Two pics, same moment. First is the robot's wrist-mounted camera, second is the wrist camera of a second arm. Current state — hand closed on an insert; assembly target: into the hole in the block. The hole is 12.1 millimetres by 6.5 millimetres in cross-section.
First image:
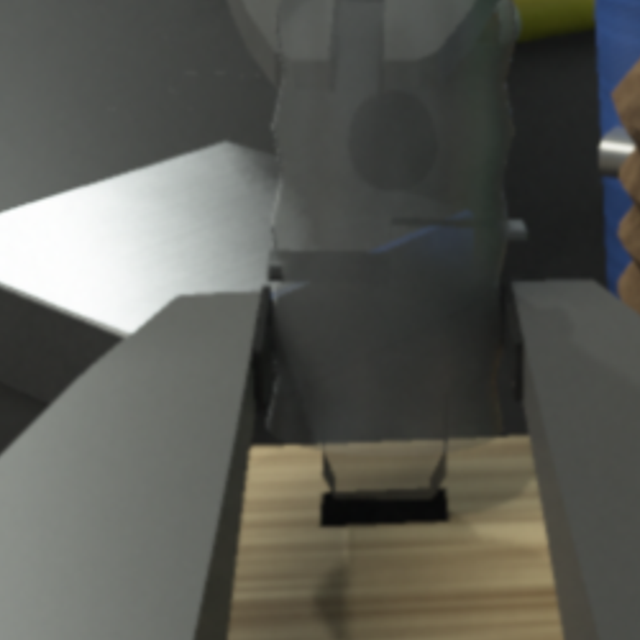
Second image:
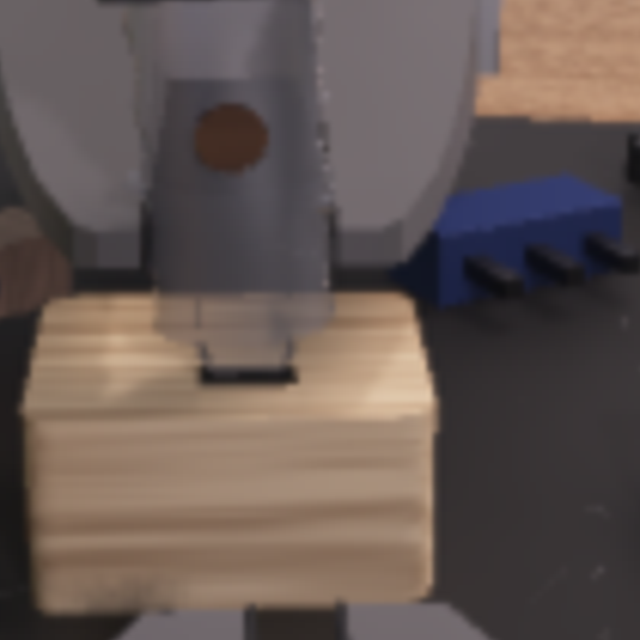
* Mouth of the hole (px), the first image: [384, 507]
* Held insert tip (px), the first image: [383, 488]
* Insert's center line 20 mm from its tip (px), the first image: [389, 282]
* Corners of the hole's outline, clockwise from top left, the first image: [321, 492], [446, 487], [449, 522], [319, 527]
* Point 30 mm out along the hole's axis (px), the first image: [376, 206]
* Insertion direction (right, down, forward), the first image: [0.01, 0.98, 0.22]
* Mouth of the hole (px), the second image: [247, 375]
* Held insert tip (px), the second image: [248, 363]
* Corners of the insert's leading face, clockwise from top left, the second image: [211, 356], [284, 351], [285, 369], [211, 374]
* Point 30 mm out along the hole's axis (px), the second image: [244, 141]
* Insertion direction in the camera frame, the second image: [-0.01, 0.94, 0.34]
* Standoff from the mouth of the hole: 1.8 mm
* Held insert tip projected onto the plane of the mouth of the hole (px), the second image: [248, 376]
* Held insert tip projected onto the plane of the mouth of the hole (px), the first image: [383, 505]
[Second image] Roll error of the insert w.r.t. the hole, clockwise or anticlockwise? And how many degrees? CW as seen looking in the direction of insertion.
0°
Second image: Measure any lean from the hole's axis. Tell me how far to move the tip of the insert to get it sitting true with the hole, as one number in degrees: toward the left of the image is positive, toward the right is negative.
3°
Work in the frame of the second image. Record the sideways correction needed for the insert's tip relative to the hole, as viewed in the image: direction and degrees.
Left, 3°
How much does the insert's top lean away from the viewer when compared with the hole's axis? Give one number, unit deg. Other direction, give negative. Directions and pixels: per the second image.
-6
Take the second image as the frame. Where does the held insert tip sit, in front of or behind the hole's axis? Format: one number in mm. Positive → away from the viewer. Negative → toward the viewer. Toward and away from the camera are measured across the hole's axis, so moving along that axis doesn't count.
-0.3
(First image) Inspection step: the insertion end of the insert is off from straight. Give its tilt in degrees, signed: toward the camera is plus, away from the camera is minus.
6°
